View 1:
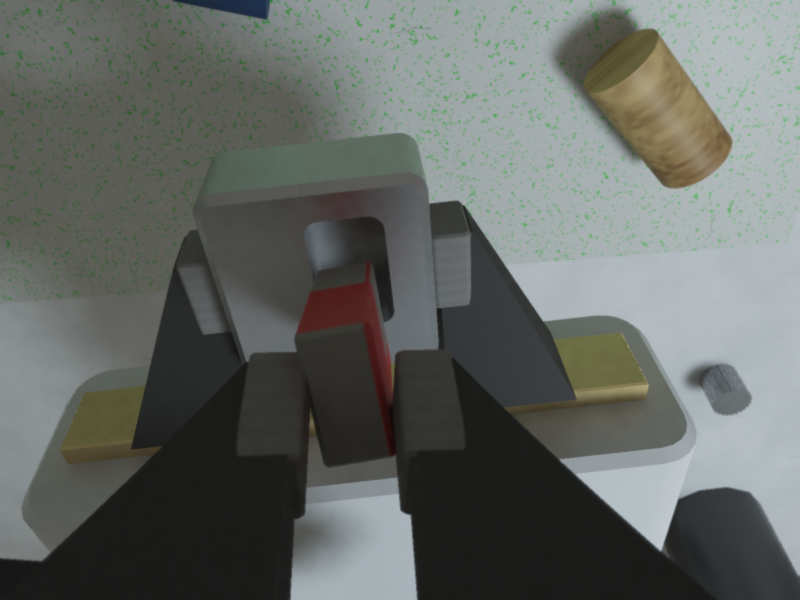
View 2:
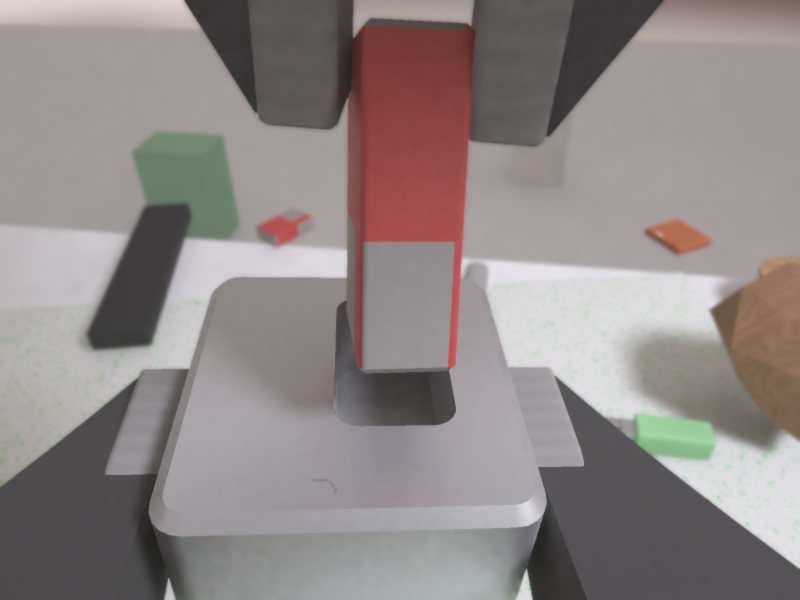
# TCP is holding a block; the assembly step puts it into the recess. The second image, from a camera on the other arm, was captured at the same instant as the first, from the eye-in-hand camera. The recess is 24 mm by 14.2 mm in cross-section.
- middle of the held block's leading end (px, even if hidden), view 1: (354, 317)
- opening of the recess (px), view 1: (351, 275)
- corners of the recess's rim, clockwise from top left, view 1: (300, 224), (382, 214), (395, 321), (323, 329)
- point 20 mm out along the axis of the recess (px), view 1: (352, 348)
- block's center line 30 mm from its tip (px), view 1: (347, 390)
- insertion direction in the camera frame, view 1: [-0.07, -0.61, 0.79]
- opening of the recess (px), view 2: (391, 354)
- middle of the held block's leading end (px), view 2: (394, 340)
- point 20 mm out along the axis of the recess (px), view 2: (399, 216)
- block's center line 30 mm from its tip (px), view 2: (403, 63)
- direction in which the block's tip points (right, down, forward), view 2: [-0.03, 0.96, 0.29]
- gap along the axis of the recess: 6 mm
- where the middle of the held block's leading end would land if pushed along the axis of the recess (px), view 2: (392, 380)
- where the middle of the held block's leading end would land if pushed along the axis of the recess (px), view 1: (354, 296)
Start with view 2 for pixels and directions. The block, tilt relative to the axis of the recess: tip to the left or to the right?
right
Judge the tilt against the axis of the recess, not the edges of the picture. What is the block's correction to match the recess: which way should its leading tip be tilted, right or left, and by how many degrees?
Left, 1.7 degrees
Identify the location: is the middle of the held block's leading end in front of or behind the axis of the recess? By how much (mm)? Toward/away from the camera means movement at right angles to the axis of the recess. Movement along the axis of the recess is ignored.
in front, 5 mm
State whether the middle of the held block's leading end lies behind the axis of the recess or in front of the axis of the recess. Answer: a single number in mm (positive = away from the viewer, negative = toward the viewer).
-5
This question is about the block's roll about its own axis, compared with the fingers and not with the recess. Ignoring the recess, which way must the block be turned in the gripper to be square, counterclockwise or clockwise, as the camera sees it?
It must be turned clockwise in the gripper.
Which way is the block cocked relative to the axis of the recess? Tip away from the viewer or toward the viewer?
toward
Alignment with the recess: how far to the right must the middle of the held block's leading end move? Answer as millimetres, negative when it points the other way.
0
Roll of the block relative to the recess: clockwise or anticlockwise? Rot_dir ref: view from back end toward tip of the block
anticlockwise
